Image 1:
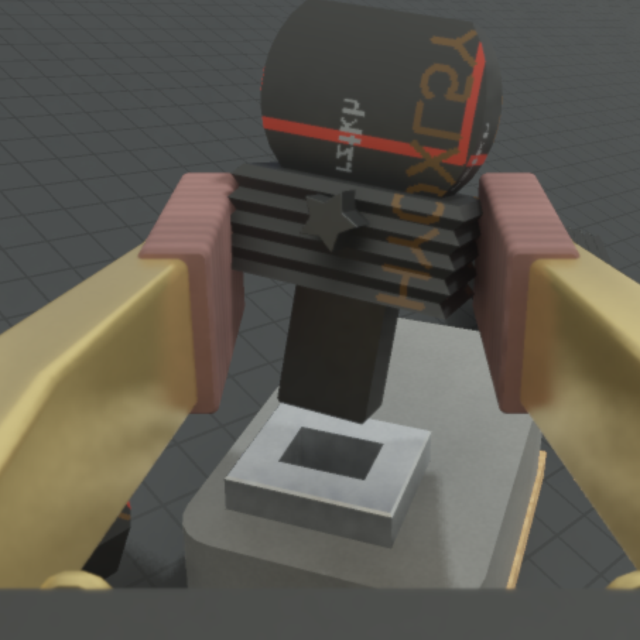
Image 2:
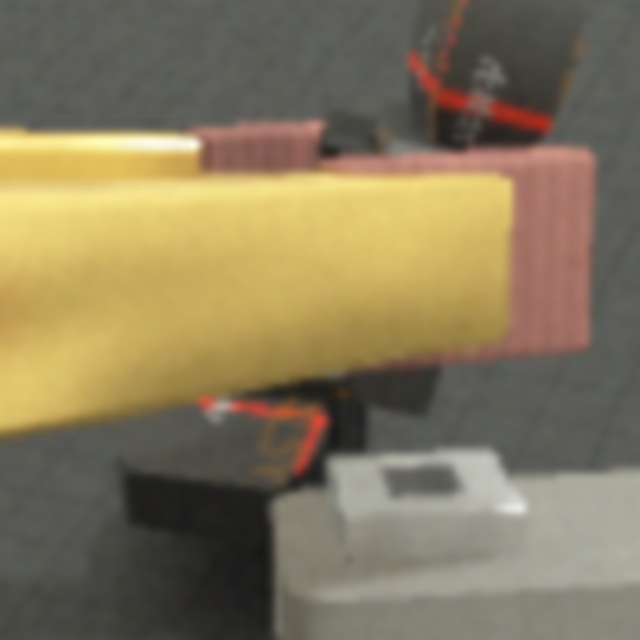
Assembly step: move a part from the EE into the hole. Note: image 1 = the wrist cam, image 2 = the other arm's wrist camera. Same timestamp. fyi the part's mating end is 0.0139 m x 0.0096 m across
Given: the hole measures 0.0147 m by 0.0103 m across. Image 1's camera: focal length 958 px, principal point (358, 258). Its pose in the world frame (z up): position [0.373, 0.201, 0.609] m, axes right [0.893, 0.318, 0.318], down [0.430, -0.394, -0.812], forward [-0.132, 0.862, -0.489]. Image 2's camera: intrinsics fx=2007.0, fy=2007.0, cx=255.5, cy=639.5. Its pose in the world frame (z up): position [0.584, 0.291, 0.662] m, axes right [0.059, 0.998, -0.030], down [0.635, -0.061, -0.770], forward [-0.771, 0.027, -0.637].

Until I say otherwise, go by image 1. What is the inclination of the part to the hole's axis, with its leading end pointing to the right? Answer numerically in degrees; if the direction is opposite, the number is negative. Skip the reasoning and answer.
-9

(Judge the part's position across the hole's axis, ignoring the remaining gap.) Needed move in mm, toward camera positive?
-5.0 mm

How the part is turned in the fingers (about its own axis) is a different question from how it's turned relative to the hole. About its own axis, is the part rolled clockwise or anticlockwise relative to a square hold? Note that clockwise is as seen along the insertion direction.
Clockwise

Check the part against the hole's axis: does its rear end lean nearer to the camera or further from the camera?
Further

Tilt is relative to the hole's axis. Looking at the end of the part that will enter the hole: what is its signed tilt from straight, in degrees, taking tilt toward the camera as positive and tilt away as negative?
15°

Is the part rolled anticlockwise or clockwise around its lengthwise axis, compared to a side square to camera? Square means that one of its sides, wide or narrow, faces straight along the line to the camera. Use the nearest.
Clockwise
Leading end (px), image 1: (329, 405)
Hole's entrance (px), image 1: (331, 452)
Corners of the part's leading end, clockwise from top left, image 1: (279, 402), (299, 387), (378, 408), (362, 424)
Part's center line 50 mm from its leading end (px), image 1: (387, 78)
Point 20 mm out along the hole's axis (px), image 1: (332, 345)
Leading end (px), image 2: (385, 395)
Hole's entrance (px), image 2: (422, 480)
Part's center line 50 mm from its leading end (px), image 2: (499, 15)
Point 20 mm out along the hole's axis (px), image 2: (419, 334)
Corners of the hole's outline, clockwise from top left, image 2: (378, 467), (452, 463), (468, 493), (390, 498)
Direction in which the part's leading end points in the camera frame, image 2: [-0.25, 0.88, 0.39]
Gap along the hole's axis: 12.4 mm
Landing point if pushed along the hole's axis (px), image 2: (387, 485)
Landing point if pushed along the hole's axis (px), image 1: (329, 471)

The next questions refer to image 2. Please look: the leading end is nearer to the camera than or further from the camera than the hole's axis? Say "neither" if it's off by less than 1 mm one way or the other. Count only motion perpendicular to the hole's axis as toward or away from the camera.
Nearer

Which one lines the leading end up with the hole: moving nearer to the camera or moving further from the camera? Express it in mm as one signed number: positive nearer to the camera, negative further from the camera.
-1.9

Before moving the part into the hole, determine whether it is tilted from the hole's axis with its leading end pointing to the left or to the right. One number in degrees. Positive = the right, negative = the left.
-18
